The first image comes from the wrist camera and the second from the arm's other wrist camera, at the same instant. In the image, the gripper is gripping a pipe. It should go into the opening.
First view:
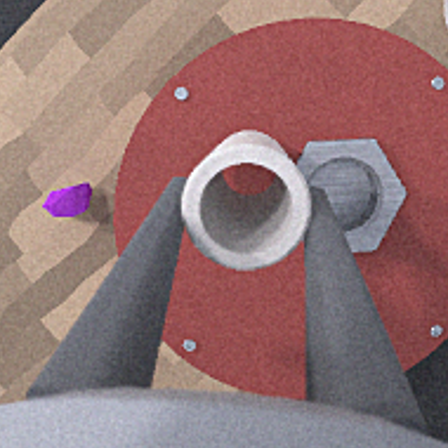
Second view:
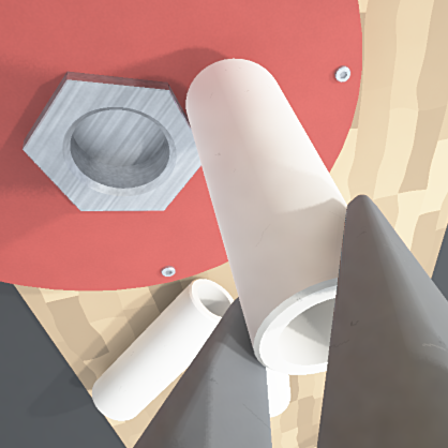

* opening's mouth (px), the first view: (343, 197)
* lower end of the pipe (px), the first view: (249, 168)
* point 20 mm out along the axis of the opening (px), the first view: (352, 206)
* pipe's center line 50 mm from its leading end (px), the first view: (248, 186)
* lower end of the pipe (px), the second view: (235, 105)
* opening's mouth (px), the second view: (122, 154)
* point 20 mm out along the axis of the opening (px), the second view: (125, 191)
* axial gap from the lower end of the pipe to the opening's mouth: 9 mm
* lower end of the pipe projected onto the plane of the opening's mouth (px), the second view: (229, 91)
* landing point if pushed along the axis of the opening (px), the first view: (249, 165)
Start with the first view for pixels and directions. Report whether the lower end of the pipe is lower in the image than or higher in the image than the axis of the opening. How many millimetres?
higher, 14 mm
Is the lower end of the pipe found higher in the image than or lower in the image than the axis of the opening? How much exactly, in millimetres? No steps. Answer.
higher, 14 mm
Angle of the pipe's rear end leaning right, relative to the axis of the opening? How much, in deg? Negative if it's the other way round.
0
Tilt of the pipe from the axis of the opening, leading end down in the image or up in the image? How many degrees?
0 degrees
